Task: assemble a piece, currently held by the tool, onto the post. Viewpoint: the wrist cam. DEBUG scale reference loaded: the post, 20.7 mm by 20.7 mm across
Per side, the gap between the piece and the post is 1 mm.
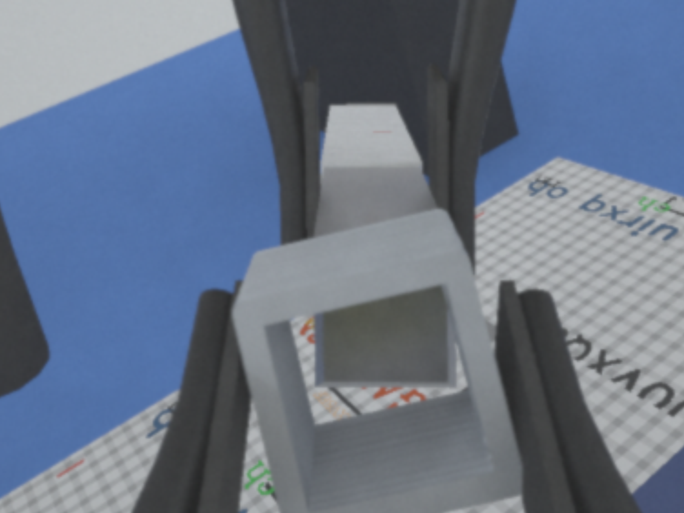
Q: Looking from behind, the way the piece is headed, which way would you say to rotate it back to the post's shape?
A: Clockwise.
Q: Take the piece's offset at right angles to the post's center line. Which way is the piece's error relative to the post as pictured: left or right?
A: Left
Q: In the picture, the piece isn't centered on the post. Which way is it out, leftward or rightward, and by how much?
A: Leftward, 2 mm
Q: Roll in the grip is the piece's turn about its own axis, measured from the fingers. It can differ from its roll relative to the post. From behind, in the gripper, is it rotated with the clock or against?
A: against
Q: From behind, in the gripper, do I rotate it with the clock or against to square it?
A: with
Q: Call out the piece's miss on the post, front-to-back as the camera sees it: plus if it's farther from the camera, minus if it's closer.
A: +1 mm
